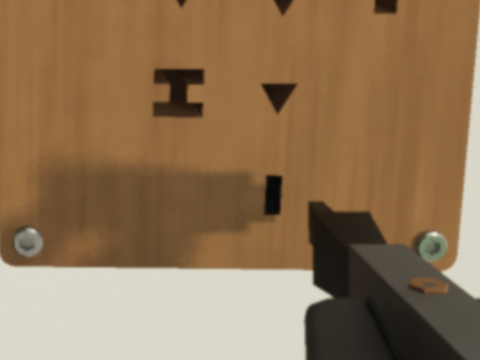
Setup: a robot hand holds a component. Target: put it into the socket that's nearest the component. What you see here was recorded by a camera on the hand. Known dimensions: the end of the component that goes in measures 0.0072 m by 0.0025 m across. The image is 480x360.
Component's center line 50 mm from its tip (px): (425, 338)
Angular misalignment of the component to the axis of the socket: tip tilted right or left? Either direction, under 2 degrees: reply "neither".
Right
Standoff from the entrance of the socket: 11 mm
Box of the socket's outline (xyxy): [263, 175, 282, 215]
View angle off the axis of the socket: 25 degrees
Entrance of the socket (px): (273, 195)
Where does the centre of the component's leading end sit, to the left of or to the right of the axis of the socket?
Right
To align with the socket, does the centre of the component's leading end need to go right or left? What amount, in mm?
Left, 4 mm
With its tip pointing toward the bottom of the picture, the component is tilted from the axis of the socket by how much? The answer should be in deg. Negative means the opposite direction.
7
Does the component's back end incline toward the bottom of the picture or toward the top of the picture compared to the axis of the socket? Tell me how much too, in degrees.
Up, 7 degrees
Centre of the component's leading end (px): (315, 220)
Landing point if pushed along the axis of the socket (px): (297, 198)
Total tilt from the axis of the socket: 7 degrees
